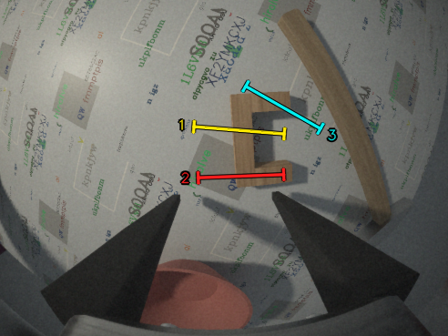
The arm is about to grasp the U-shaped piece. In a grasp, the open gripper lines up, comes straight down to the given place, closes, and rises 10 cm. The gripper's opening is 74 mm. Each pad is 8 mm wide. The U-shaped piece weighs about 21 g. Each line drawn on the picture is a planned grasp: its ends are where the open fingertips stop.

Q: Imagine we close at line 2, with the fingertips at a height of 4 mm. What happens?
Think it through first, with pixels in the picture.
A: Open fingertips: (198, 177) and (283, 174)
Way in: a finger hits the U-shaped piece at (291, 175).
Answer: A finger hits the U-shaped piece on the way in.
